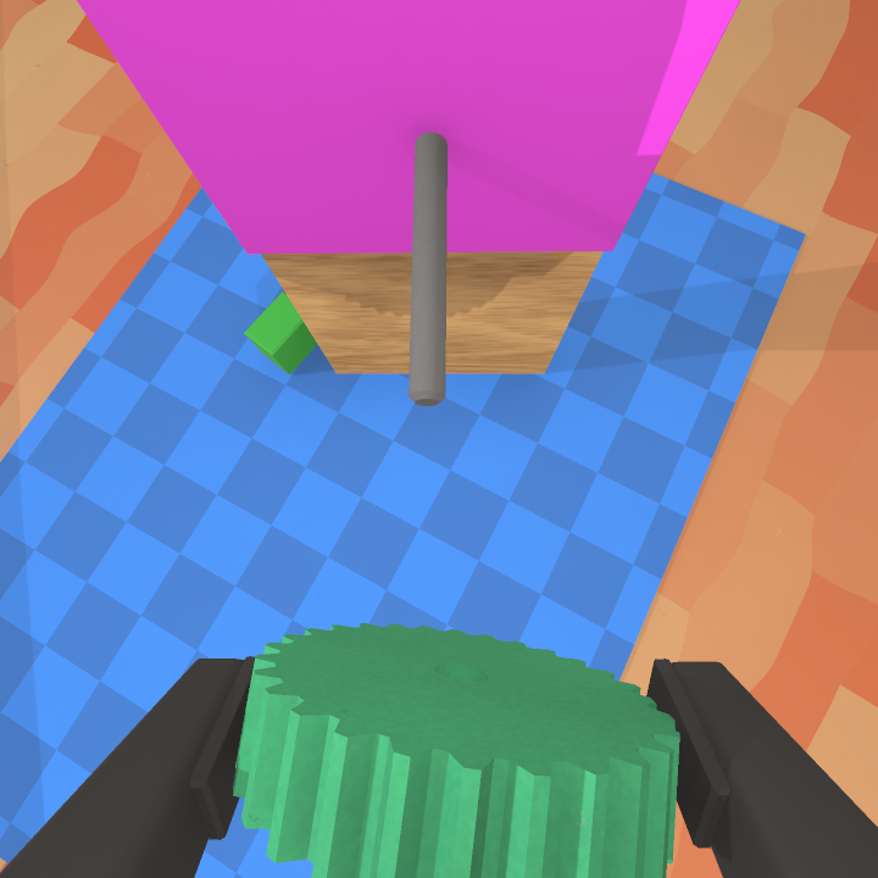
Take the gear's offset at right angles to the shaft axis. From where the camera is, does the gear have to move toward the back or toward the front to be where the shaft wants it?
back
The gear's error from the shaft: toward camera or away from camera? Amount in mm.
Toward camera, 6.7 mm.
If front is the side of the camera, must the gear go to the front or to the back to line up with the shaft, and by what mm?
To the back, 6.7 mm.
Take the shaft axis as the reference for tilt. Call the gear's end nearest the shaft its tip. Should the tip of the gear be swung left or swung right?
It should be swung left.
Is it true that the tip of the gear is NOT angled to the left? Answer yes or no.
yes
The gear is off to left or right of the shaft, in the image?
Right
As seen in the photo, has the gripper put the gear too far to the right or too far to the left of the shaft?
It has put it too far to the right.
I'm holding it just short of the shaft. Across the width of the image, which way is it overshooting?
To the right.
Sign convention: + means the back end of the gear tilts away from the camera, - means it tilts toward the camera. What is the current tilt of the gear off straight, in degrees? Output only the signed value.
+4.5
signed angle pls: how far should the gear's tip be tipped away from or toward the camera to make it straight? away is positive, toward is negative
+4.5°
